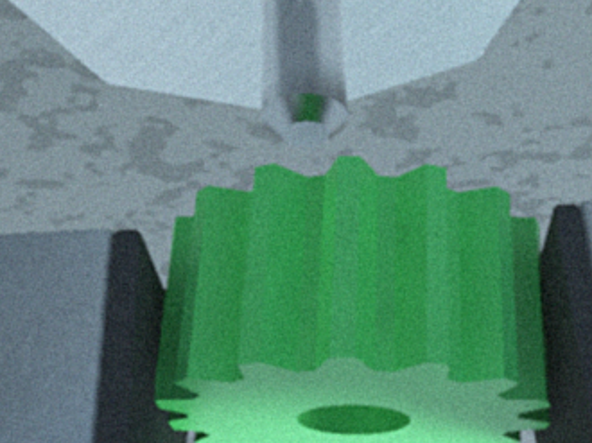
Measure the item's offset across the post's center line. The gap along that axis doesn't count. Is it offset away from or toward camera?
Toward
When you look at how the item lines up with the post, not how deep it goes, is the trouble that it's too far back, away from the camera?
No
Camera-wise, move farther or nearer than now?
Farther
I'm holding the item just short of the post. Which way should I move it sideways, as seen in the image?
Left.
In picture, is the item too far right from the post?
Yes
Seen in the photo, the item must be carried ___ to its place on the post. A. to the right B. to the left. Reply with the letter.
B
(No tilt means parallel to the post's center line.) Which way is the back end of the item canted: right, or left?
It's canted left.
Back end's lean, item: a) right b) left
b
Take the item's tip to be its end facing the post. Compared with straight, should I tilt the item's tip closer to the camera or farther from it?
Farther from the camera.
